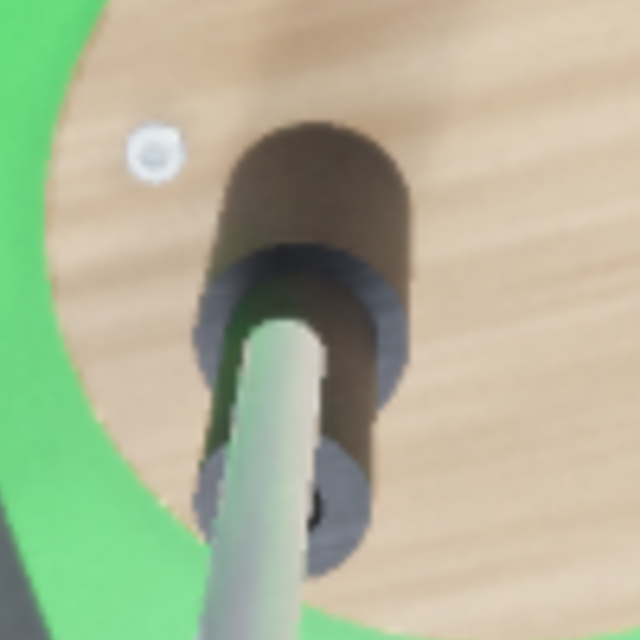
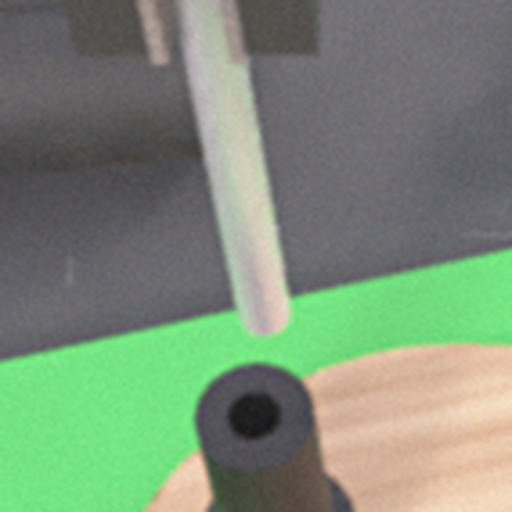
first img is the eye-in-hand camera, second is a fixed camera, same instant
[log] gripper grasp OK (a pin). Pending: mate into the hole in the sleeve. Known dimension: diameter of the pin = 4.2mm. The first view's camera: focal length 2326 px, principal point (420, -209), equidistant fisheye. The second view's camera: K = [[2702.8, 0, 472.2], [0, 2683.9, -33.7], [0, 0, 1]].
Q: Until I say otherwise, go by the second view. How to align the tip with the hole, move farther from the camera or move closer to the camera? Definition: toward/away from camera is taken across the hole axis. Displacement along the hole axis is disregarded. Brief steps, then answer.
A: The second view: tip at (264, 313), hole at (254, 415)
The first view: tip at (283, 355), hole at (282, 506)
Let g be the gap along the axis, d the offset away from the second view's camera, and s the offset to the right in the second view
s ≈ 2.5 mm
In the second view it looks 8.0 mm out along the axis: 0.47 g + 0.88 d - 0.01 s = 8.0
In the first view it looks -8.1 mm out along the axis: 0.48 g - 0.82 d - 0.31 s = -8.1
Solving: g = 0.2 mm, d = 9.0 mm
Answer: closer

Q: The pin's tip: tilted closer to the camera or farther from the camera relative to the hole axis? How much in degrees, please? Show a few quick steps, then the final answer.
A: If it were straight, the pin would be seen about 30° from end-on
It's seen about 30° from end-on
Its rear end leans 30 - 30 = 0°
Answer: 0°
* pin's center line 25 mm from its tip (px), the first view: (252, 593)
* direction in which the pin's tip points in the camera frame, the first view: [0.00, -0.19, 0.98]
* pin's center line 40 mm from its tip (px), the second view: (210, 35)
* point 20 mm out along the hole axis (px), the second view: (227, 291)
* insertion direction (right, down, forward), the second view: [0.03, 0.60, 0.80]
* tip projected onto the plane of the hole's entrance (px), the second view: (264, 314)
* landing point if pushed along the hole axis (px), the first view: (284, 354)
